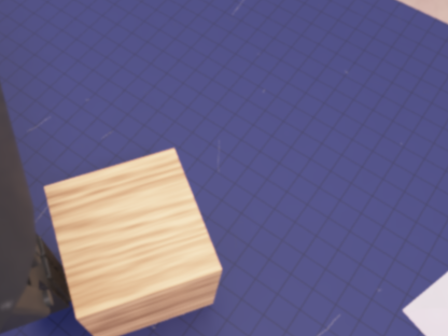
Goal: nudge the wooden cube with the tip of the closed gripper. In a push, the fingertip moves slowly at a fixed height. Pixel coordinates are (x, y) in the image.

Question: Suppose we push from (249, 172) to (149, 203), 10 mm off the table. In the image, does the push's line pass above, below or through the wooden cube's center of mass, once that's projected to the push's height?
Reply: Above it

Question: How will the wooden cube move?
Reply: It slides, and turns counterclockwise by about 25° (seen from above).
